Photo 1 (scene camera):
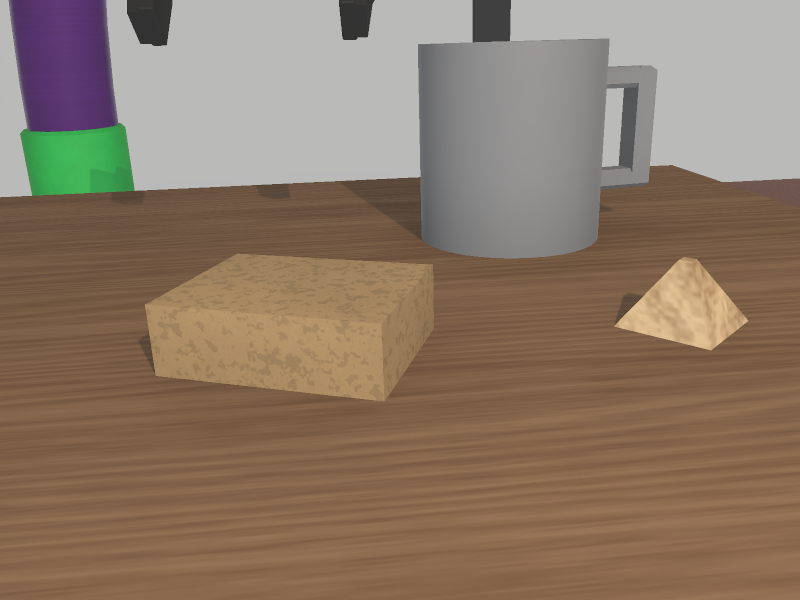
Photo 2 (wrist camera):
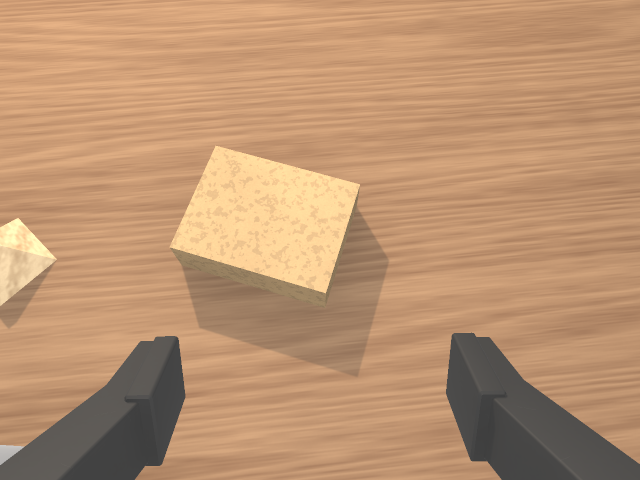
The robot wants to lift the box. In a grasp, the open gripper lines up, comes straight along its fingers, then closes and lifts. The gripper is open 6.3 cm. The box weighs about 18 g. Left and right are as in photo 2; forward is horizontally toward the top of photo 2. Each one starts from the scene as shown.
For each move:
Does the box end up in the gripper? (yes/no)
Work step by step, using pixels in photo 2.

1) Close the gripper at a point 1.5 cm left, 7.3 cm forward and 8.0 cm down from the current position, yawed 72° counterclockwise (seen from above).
Open fingertips: (256, 295) and (302, 168)
Their height above the table: 1.2 cm
Way in: clear.
The fingers overlap it by 2.0 cm from their tips.
Width at the pads: 5.0 cm
Once gripped, the pads press on it head-on.
Weight: about 18 g
Center of mass: (269, 225)
The pads can hold that.
Answer: yes

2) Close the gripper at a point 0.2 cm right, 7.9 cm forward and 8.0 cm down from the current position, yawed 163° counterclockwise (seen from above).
Open fingertips: (252, 197) and (391, 234)
Their height above the table: 1.2 cm
Way in: a finger hits the box at (241, 153).
Answer: no

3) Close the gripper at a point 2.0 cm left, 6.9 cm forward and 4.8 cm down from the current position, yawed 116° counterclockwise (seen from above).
Open fingertips: (230, 138) and (299, 273)
Their height above the table: 4.4 cm
Way in: clear.
Between the pads: nothing. They close 2.5 cm to the side of it.
Answer: no

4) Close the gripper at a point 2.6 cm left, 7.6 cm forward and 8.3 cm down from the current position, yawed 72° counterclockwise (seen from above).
Open fingertips: (231, 289) and (279, 165)
Their height above the table: 0.9 cm
Way in: clear.
The fingers overlap it by 2.4 cm from their tips.
Width at the pads: 5.0 cm
Once gripped, the pads press on it head-on.
Weight: about 18 g
Center of mass: (269, 225)
The pads can hold that.
Answer: yes

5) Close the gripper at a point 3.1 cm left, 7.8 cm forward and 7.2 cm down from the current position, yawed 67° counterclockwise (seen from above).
Open fingertips: (207, 273) and (272, 149)
Their height above the table: 2.1 cm
Way in: clear.
The fingers overlap it by 0.8 cm from their tips.
Width at the pads: 5.1 cm
Once gripped, the pads press on it about 5° from head-on.
Weight: about 18 g
Center of mass: (269, 225)
The pads can hold that.
Answer: yes

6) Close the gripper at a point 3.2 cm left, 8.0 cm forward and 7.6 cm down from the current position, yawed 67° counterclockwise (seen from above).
Open fingertips: (208, 270) and (271, 149)
Their height above the table: 1.7 cm
Way in: clear.
The fingers overlap it by 1.3 cm from their tips.
Width at the pads: 5.1 cm
Once gripped, the pads press on it about 5° from head-on.
Weight: about 18 g
Center of mass: (269, 225)
The pads can hold that.
Answer: yes
